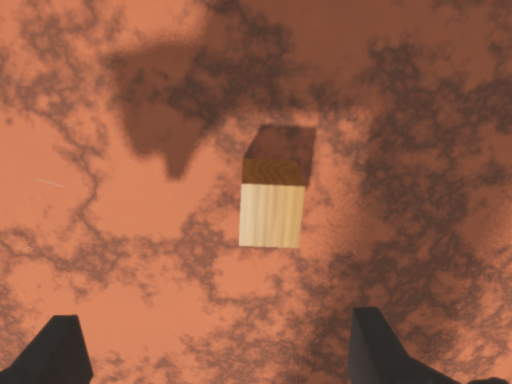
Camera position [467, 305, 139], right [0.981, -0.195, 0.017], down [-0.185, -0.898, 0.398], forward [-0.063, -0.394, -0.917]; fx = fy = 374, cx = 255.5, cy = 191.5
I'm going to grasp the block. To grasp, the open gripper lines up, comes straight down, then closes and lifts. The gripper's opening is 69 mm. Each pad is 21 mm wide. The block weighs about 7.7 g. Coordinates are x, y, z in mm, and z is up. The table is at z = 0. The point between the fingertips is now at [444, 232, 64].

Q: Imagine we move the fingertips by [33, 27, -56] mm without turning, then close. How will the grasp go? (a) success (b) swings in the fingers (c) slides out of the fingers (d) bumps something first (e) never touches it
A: a

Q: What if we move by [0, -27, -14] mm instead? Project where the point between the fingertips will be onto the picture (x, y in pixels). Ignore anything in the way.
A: [240, 370]

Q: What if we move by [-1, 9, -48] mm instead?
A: [218, 225]

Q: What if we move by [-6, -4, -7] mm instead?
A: [204, 336]

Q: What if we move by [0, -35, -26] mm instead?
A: [246, 359]

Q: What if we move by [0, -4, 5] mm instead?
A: [220, 372]

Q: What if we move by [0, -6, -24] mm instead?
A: [228, 300]
